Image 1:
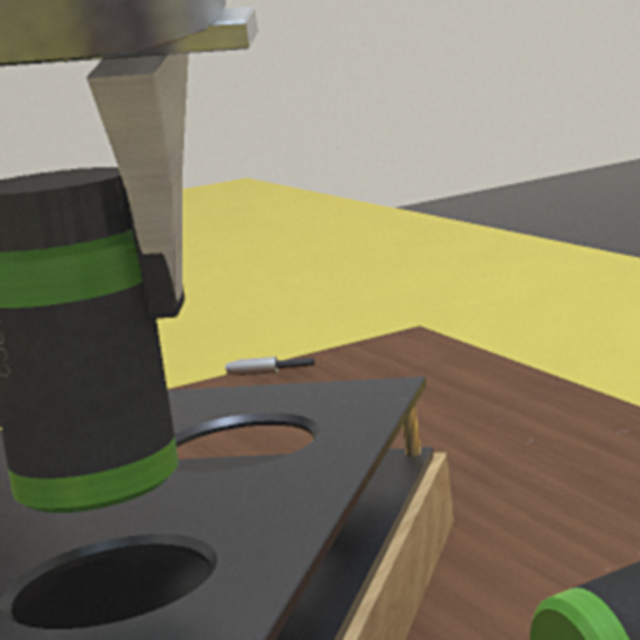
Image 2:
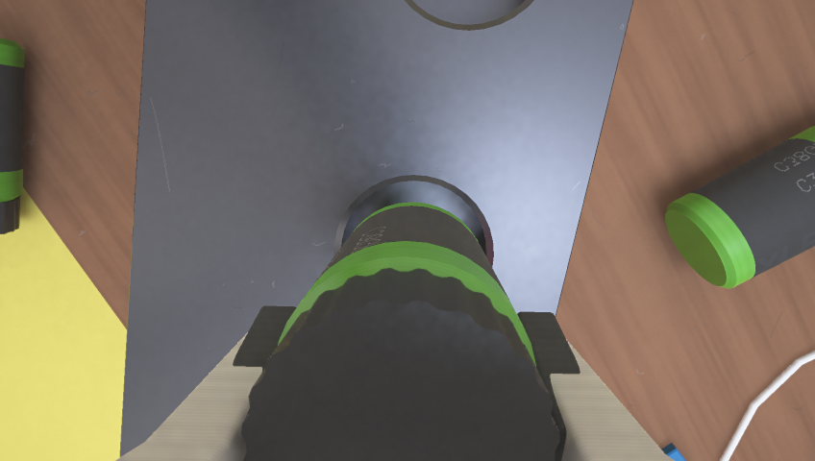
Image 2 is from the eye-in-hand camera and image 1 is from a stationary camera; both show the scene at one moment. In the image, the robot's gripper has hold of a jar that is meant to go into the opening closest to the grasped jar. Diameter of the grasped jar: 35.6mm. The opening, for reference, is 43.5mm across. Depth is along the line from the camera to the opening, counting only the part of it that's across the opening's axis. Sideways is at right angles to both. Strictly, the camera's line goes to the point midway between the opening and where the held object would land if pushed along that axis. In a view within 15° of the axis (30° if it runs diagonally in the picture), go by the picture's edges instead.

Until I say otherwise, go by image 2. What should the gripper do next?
It's lined up and straight, so slide it straight in.
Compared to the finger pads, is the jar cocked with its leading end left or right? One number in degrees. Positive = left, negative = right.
-1
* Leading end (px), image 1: [98, 484]
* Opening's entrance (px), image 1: [111, 578]
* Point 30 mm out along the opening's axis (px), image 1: [91, 453]
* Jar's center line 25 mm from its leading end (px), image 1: [80, 378]
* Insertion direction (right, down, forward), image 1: [0.09, 0.98, 0.19]
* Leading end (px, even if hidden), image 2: [412, 272]
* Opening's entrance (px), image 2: [413, 255]
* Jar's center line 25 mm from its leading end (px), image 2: [409, 306]
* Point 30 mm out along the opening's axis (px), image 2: [411, 286]
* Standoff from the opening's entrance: 22.1 mm
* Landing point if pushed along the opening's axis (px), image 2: [413, 251]
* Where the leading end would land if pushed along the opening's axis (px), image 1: [113, 575]
